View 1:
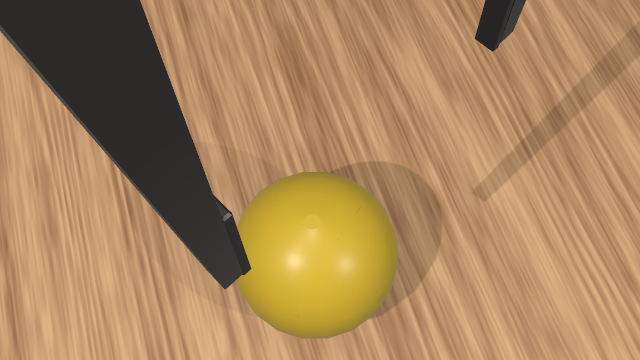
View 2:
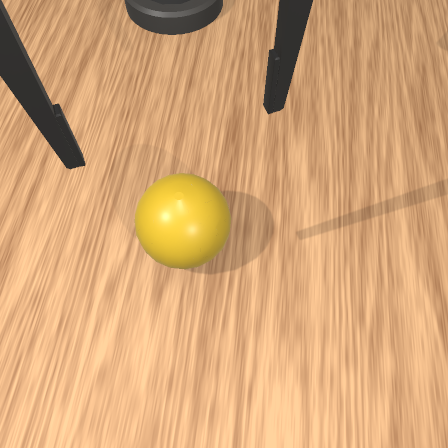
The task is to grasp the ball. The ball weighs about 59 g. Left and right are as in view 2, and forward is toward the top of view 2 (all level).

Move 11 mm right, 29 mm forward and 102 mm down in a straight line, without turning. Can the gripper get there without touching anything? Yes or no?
No
